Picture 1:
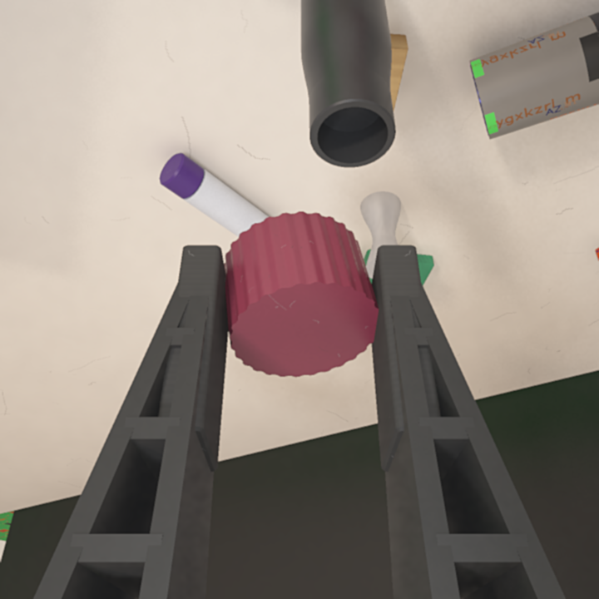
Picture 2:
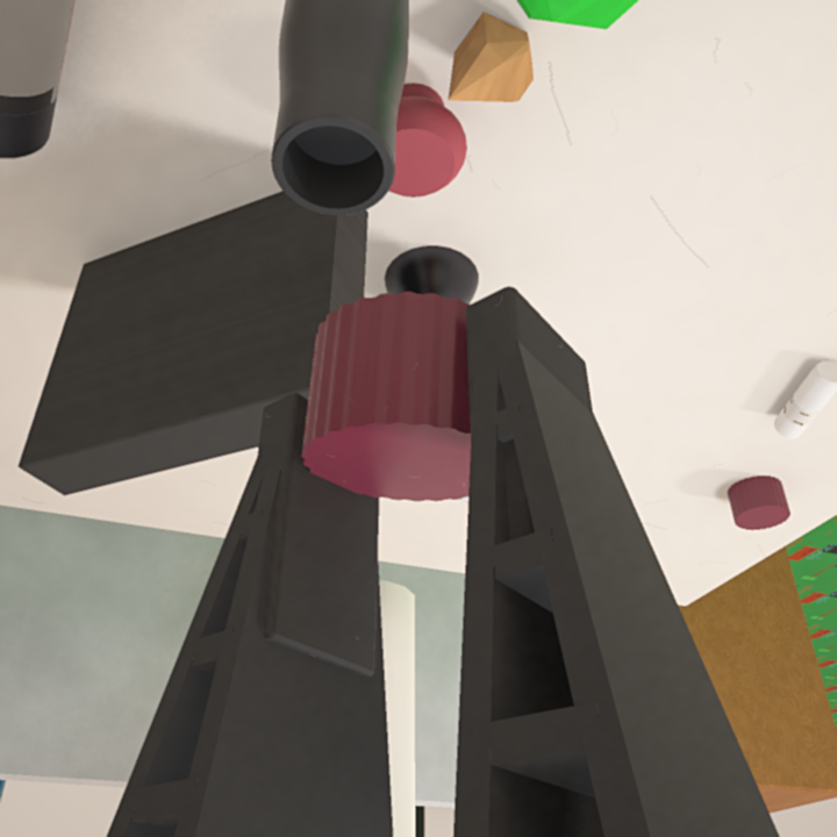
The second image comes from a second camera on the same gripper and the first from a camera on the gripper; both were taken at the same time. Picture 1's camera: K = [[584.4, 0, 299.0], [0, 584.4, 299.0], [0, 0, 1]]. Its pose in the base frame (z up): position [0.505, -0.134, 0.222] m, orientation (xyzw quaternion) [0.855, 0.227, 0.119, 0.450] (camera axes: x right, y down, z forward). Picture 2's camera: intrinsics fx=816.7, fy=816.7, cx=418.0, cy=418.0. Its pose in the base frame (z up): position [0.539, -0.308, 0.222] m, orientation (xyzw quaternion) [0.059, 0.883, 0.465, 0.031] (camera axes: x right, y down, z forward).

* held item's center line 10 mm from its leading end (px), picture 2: (412, 410)
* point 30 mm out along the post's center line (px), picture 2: (322, 292)
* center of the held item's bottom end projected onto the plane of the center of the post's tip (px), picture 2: (416, 144)
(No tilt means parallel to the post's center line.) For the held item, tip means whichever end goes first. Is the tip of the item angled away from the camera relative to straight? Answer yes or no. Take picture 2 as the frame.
no
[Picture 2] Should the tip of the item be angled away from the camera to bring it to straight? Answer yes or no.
yes
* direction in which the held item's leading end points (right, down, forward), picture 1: [-0.15, -0.75, 0.64]
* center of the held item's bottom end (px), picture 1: (292, 264)
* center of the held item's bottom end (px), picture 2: (416, 347)
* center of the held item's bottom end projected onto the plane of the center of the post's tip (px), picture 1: (293, 120)
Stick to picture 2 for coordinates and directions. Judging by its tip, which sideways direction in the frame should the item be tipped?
Left
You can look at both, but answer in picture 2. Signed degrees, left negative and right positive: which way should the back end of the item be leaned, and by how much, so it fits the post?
+2°
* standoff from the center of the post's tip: 45.7 mm
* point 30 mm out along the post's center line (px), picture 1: (359, 223)
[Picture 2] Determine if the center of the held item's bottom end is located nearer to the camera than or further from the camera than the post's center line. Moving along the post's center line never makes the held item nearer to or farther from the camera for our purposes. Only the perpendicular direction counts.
nearer
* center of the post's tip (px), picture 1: (352, 136)
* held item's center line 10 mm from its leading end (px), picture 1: (299, 300)
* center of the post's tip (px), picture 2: (333, 169)
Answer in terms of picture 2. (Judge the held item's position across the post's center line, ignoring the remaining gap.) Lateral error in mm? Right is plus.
14.5 mm
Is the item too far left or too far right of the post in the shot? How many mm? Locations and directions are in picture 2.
Right, 14.5 mm
